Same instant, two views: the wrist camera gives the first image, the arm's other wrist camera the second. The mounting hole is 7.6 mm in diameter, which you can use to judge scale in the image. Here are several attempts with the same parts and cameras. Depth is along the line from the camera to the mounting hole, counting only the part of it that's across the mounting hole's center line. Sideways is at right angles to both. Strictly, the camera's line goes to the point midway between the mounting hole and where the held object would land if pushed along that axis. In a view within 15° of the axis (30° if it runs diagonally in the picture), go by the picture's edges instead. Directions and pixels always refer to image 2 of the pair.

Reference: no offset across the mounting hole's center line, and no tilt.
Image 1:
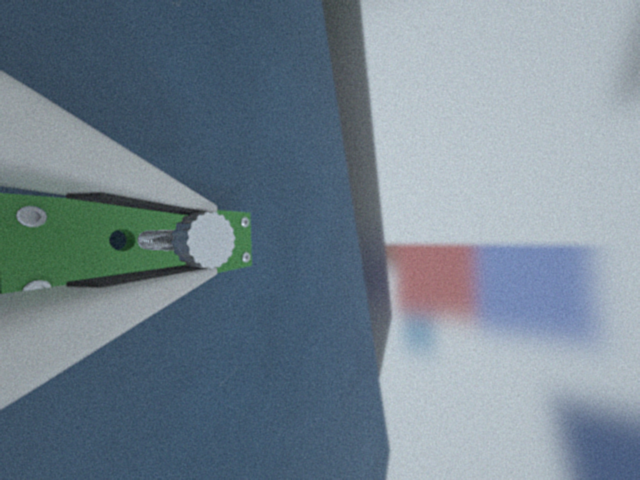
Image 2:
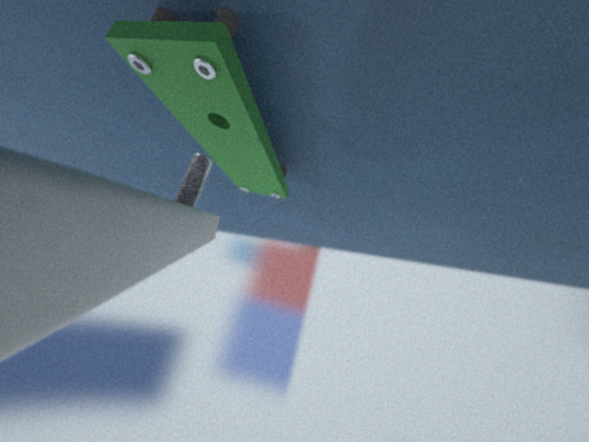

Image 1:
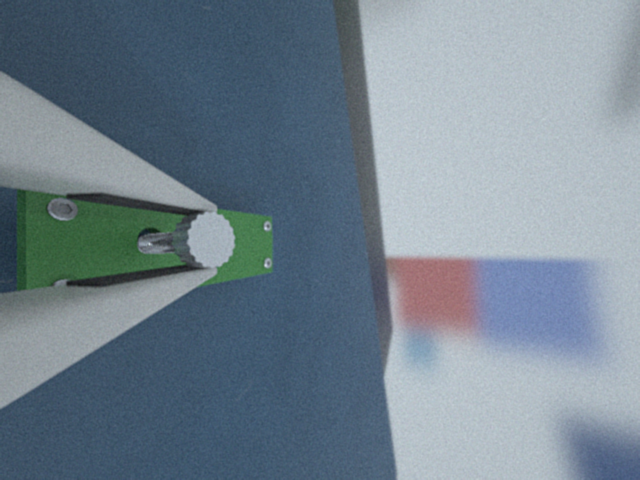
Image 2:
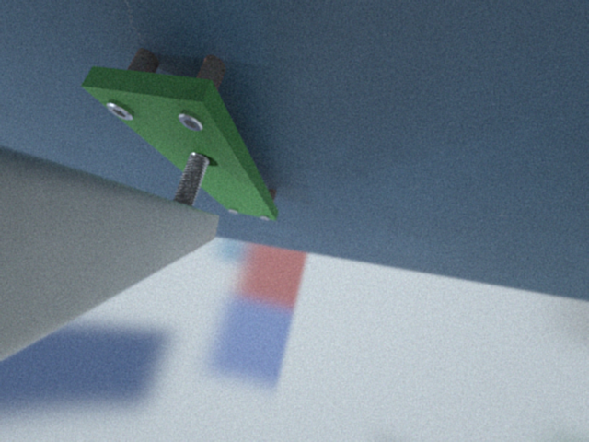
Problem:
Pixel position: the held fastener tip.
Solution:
[199, 157]

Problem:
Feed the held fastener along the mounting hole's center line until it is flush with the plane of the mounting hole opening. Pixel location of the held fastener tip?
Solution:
[200, 157]

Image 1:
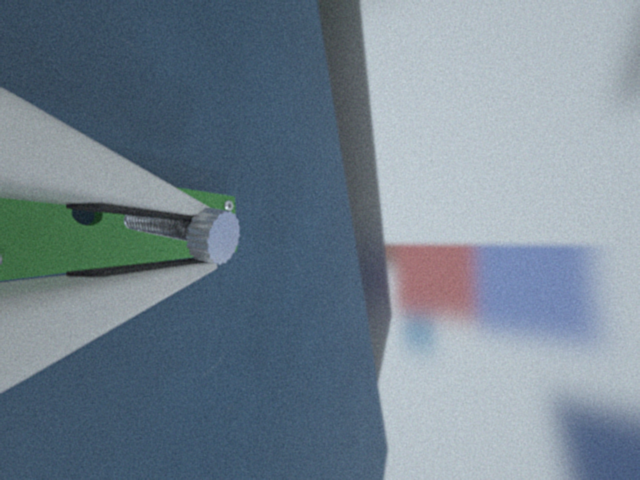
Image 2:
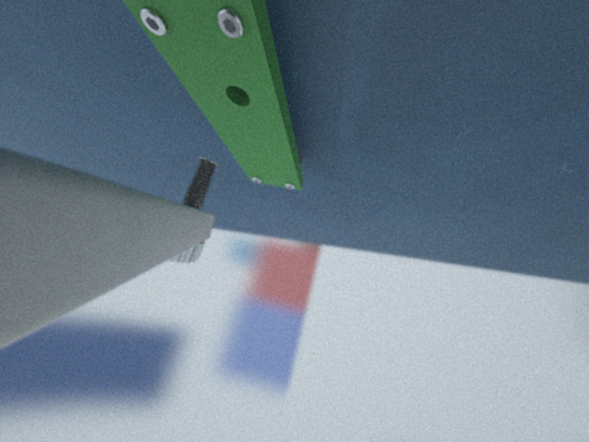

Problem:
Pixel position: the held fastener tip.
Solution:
[209, 160]

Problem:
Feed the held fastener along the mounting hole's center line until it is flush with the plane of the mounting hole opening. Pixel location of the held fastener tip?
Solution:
[233, 101]

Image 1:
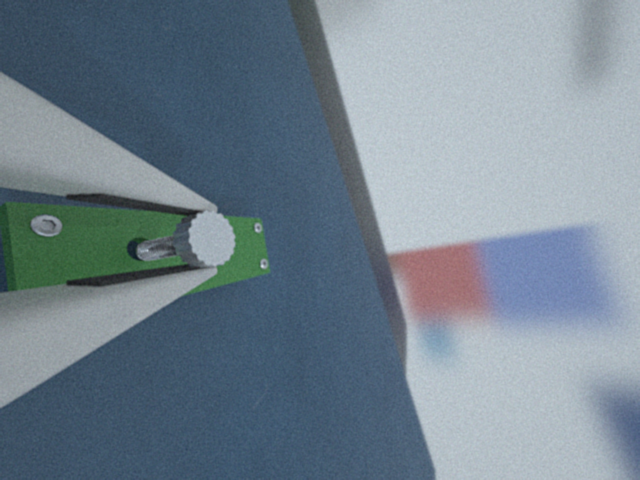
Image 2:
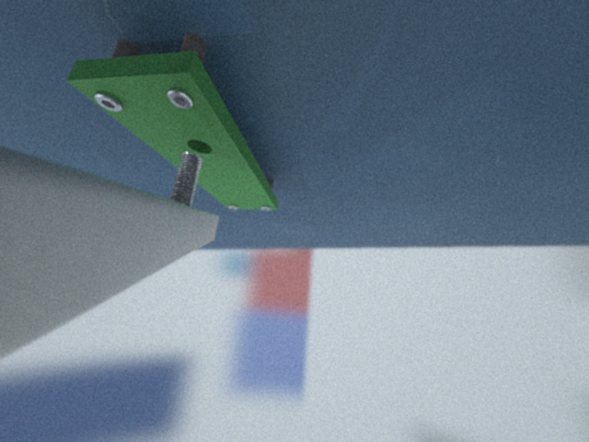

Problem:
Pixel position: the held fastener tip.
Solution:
[192, 156]

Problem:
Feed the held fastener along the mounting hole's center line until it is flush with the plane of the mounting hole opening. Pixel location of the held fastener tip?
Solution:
[195, 146]

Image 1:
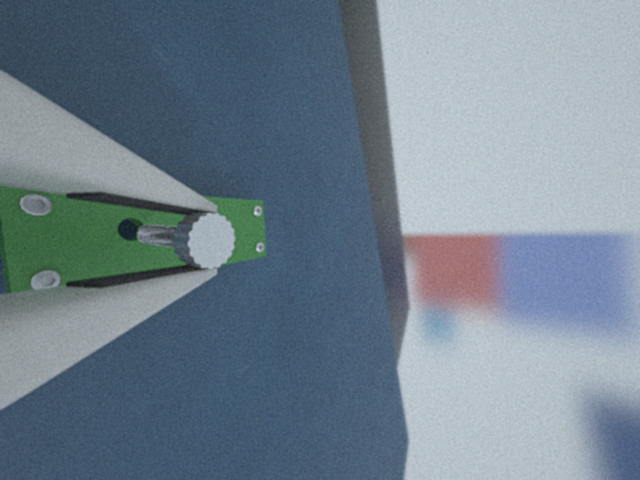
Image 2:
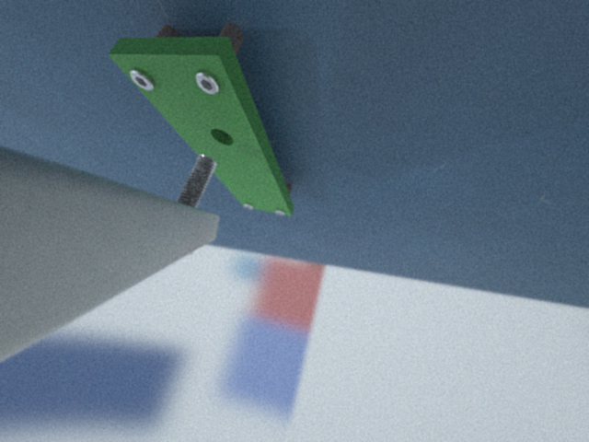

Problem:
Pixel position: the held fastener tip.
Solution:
[208, 159]

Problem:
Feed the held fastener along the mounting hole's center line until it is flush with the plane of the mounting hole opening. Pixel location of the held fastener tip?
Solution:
[218, 137]

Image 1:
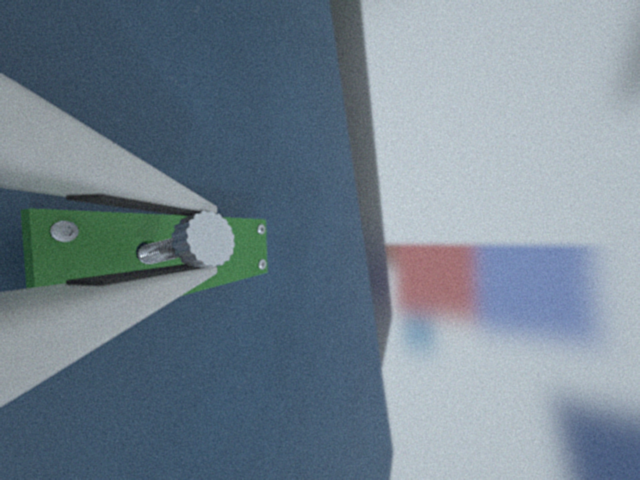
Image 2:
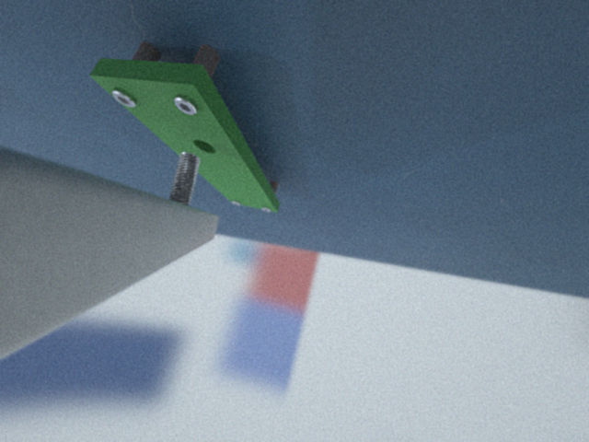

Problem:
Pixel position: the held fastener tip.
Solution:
[190, 156]

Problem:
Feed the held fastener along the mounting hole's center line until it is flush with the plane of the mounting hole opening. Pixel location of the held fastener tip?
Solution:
[197, 140]
